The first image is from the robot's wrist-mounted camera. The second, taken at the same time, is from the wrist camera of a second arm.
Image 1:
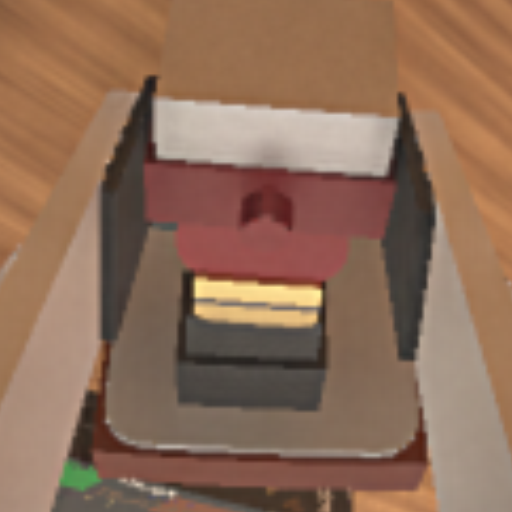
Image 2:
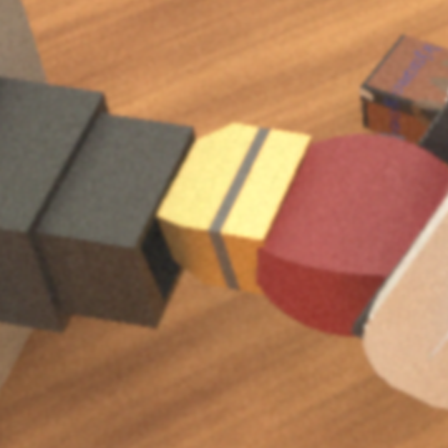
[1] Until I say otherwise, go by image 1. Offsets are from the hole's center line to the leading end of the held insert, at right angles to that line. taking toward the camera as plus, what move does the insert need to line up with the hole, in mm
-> -5.3 mm
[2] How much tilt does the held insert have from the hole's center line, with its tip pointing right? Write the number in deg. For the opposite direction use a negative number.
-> -0.8
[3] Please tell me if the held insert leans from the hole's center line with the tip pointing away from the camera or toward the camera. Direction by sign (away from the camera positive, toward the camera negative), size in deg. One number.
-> 0.0
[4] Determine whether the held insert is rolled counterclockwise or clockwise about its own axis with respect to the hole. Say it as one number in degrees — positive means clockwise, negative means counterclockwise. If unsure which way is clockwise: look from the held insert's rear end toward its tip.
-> 1.6
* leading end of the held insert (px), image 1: (255, 299)
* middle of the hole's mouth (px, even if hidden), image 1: (255, 280)
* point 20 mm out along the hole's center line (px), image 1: (260, 214)
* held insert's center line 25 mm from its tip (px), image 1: (264, 215)
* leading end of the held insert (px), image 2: (183, 203)
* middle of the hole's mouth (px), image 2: (175, 227)
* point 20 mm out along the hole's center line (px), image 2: (313, 250)
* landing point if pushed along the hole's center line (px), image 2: (168, 201)
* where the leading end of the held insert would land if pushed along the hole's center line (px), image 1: (255, 306)
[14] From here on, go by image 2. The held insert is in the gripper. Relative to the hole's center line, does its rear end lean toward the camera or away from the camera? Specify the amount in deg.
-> 0.5° toward
